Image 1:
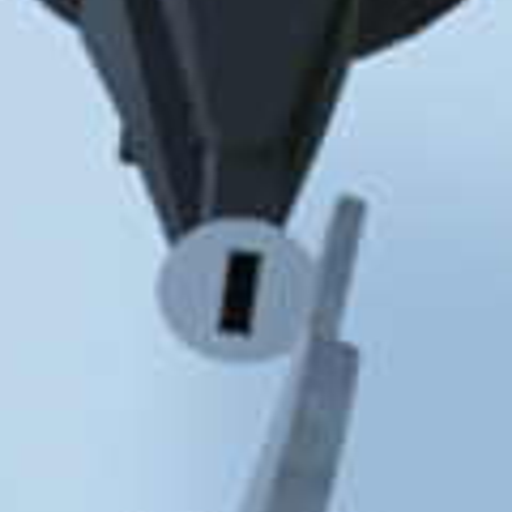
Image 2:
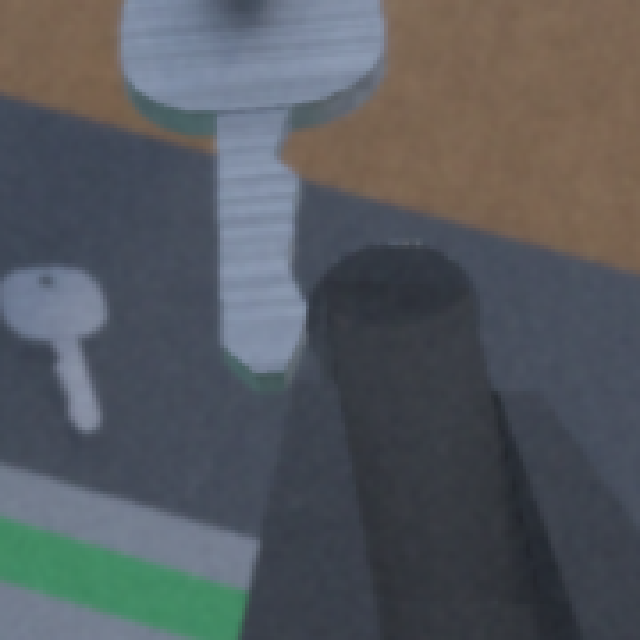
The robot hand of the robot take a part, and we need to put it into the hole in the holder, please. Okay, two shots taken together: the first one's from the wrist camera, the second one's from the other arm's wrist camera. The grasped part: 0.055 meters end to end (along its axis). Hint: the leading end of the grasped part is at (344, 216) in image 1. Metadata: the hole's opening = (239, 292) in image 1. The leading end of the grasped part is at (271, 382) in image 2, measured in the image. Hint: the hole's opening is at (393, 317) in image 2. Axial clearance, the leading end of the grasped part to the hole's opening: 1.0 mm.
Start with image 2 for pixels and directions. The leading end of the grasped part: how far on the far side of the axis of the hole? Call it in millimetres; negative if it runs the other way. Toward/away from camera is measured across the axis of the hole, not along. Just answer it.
5.4

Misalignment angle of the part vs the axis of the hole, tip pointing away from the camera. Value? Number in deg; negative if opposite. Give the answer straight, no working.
9

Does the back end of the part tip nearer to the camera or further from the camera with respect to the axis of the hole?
nearer

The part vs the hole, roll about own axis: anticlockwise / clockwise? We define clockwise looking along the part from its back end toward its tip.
clockwise

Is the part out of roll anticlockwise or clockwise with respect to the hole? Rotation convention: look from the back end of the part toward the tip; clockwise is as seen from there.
clockwise

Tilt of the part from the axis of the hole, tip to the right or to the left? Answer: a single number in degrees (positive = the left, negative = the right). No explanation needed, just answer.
1

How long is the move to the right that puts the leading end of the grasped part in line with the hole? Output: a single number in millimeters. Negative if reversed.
9.7

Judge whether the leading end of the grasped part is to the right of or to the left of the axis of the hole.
left
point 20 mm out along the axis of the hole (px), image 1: (235, 453)
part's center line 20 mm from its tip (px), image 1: (310, 360)
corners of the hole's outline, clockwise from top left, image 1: (228, 248), (263, 252), (250, 336), (216, 332)
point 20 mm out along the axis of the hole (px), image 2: (368, 164)
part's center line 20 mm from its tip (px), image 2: (261, 195)
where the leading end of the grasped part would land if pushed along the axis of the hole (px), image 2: (272, 391)
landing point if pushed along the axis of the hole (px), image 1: (344, 210)

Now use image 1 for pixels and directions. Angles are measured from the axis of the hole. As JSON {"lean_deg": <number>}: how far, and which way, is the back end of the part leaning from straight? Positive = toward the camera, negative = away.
{"lean_deg": 2}

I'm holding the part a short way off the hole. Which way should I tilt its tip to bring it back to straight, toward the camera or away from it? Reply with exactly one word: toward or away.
toward
